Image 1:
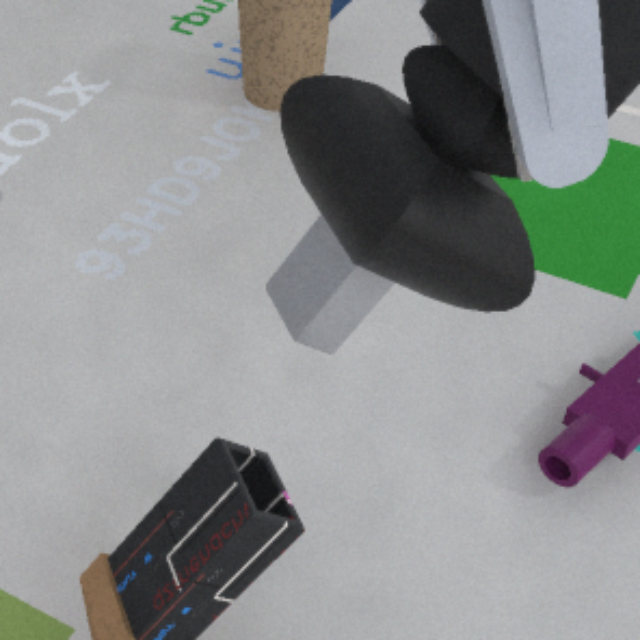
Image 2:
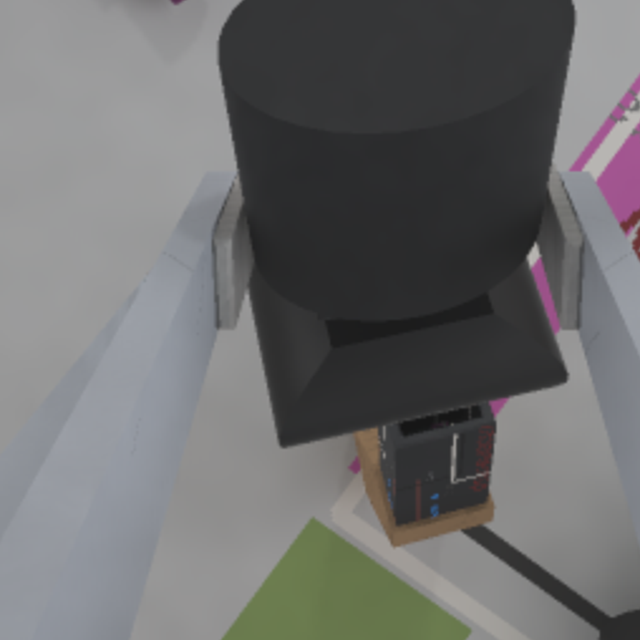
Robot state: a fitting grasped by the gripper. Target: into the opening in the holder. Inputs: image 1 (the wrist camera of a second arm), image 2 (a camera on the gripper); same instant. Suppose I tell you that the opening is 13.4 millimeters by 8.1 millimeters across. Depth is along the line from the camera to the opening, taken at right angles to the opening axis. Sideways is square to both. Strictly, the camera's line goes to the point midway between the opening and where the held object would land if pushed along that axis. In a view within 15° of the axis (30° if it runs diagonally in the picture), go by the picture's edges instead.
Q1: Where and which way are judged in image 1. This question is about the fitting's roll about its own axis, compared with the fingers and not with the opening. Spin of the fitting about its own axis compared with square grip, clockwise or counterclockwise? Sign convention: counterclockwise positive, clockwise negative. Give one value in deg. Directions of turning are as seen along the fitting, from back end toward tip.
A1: 14
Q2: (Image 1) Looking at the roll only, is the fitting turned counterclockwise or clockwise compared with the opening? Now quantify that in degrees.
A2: Clockwise, 2°
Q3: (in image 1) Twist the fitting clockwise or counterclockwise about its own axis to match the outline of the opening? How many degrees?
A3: Counterclockwise, 2°
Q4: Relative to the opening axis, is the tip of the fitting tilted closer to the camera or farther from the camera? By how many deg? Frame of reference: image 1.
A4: Farther, 2°
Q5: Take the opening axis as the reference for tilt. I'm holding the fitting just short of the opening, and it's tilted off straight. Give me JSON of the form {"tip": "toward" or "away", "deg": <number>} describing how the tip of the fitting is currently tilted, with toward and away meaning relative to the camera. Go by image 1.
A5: {"tip": "away", "deg": 2}
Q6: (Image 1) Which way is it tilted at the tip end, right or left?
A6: right
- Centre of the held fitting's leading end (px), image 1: (297, 321)
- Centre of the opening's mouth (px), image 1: (261, 481)
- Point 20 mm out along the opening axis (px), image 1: (342, 396)
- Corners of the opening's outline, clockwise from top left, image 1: (229, 446), (264, 457), (294, 518), (257, 508)
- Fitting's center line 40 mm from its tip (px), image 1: (476, 104)
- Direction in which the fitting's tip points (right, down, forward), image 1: [-0.56, 0.69, 0.46]
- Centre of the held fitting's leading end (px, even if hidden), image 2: (398, 396)
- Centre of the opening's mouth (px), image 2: (435, 403)
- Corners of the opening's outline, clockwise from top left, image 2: (389, 392), (467, 372), (482, 415), (402, 435)
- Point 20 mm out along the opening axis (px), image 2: (437, 342)
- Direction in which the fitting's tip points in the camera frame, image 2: [0.00, 0.57, 0.82]
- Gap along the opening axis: 24.5 mm
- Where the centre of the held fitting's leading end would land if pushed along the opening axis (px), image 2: (399, 468)
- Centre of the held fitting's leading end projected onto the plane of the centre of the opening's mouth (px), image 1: (201, 430)
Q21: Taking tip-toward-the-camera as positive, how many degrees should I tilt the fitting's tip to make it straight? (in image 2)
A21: 2 degrees
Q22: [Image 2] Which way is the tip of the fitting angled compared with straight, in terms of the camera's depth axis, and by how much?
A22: Away from the camera, 2°
